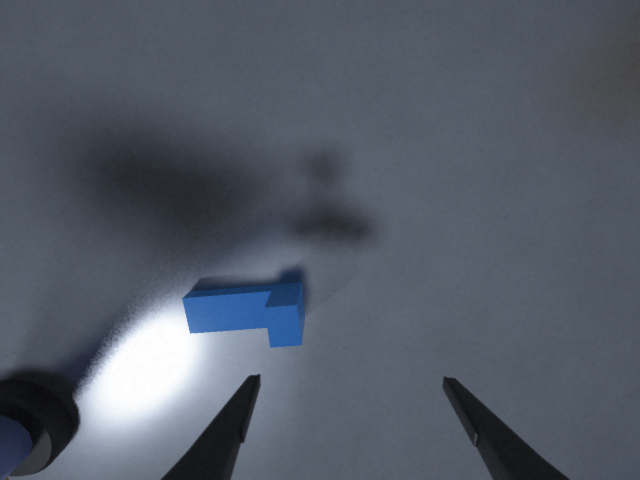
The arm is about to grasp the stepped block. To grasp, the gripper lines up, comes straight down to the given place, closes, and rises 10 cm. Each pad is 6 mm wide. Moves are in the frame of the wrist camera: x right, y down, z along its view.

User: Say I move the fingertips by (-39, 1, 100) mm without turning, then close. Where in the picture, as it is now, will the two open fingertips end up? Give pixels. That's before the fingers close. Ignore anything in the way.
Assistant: (235, 319) and (337, 320)

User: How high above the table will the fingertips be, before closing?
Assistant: 22 mm

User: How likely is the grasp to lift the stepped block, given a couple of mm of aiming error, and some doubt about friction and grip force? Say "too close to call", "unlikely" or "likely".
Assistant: likely

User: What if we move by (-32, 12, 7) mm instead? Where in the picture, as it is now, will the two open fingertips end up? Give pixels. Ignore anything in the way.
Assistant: (194, 398) and (366, 400)

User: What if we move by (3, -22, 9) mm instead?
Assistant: (270, 321) and (439, 323)
